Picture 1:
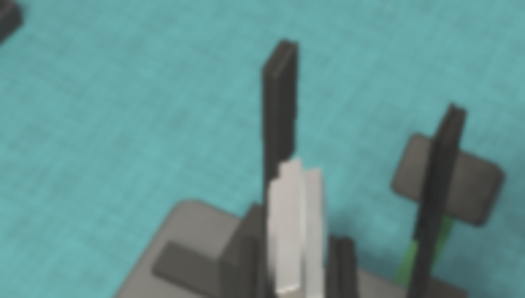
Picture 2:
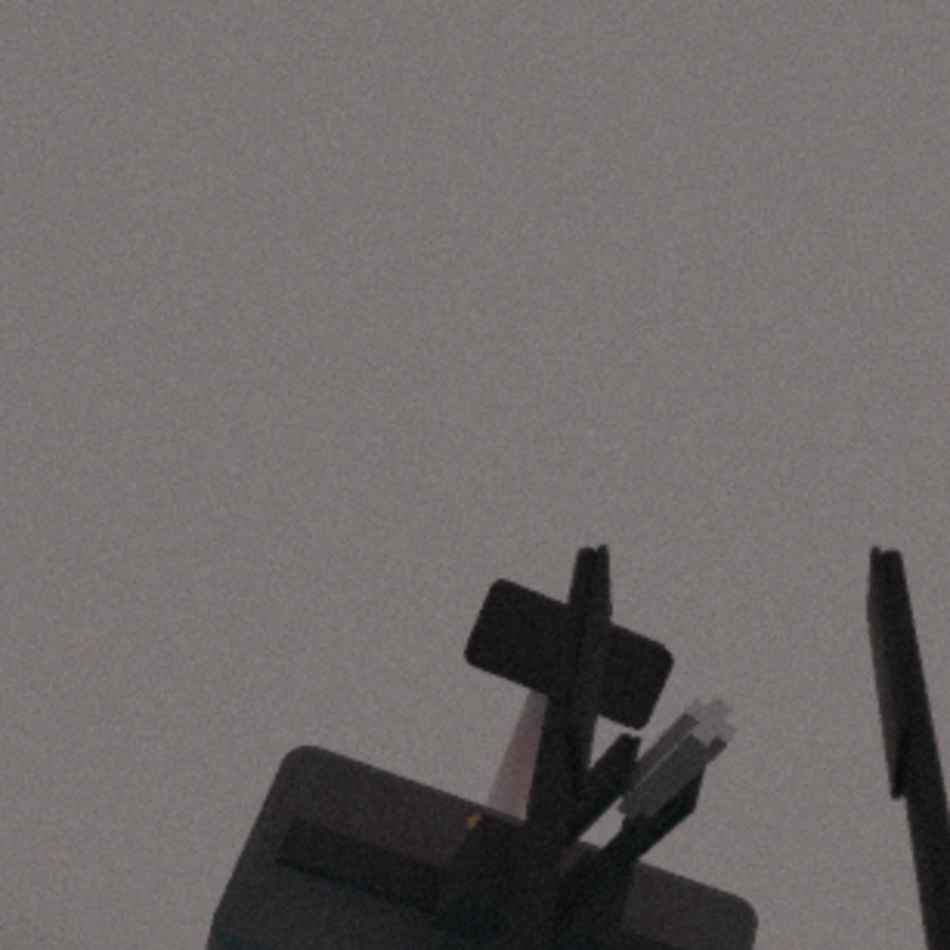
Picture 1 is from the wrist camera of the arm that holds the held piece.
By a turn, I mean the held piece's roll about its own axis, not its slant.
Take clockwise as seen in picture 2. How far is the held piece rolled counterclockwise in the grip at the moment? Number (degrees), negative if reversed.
-19

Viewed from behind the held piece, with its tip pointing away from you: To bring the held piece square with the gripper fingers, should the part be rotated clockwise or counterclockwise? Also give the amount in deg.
Clockwise, 19 degrees

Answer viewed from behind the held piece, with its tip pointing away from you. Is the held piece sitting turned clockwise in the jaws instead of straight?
No
